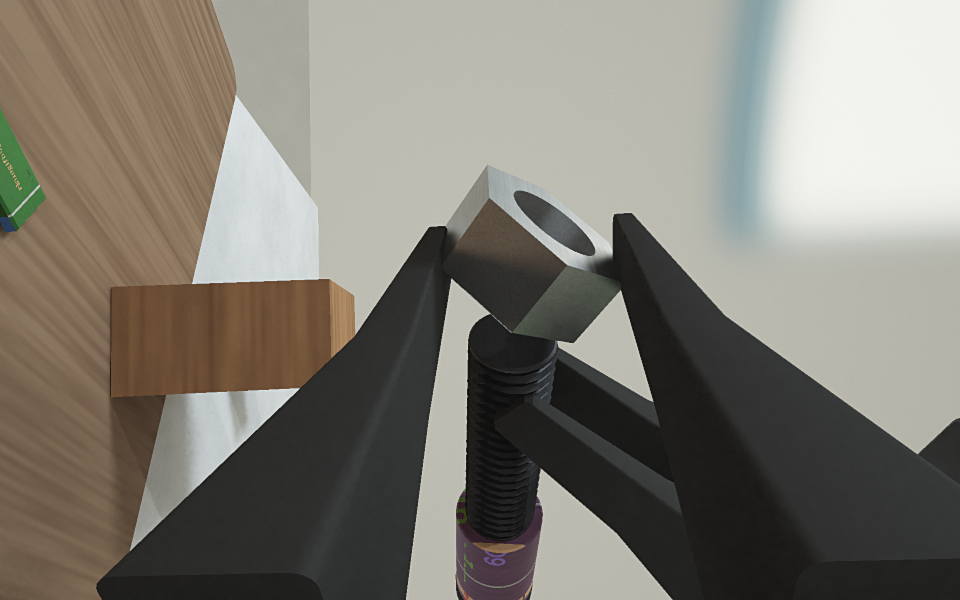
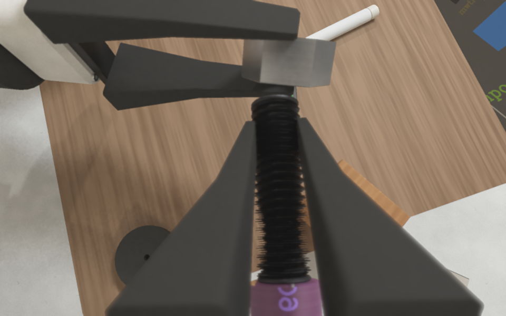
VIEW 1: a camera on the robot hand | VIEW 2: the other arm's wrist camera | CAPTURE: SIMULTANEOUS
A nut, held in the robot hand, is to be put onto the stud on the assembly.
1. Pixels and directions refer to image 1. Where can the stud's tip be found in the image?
(513, 337)

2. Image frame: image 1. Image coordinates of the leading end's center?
(506, 284)

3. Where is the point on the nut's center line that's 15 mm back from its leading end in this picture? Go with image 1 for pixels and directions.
(541, 239)

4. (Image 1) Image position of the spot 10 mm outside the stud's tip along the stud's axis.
(515, 308)

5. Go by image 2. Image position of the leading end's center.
(285, 81)

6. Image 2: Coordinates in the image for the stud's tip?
(274, 103)

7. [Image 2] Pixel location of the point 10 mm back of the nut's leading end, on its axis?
(287, 60)

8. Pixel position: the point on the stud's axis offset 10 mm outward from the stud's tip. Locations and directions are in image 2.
(273, 84)

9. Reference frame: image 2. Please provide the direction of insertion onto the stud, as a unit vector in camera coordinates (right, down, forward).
[0.03, 0.97, -0.24]

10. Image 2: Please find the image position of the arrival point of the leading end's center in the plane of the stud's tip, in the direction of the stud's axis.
(286, 104)

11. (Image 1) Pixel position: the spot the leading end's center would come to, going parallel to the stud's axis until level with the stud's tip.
(504, 322)

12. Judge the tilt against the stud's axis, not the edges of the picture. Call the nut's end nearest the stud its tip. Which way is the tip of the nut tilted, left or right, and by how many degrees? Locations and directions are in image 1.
Left, 31.2 degrees

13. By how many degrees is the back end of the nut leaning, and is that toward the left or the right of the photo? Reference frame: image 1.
31.2°, toward the right.

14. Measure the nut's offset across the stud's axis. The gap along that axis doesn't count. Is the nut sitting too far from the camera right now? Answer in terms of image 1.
Yes

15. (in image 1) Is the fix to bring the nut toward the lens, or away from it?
Toward the lens, 5.6 mm.

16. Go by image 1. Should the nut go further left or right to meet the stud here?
right

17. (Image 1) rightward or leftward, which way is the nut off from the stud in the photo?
leftward

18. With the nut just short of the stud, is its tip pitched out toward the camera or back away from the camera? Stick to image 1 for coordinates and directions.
Out toward the camera

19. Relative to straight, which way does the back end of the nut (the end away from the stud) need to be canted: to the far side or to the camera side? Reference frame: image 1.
Camera side
